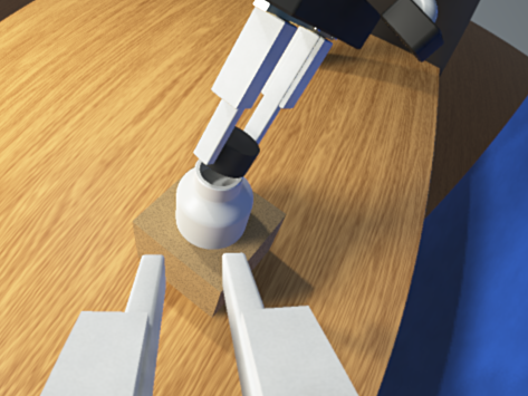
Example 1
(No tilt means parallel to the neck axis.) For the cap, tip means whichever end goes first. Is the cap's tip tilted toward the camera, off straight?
Yes.

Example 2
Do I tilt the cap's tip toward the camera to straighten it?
No.

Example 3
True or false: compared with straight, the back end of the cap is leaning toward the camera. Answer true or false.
false

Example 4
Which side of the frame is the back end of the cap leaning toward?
Right

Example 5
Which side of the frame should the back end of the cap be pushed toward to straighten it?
Left

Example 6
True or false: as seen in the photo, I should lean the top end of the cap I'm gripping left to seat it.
True
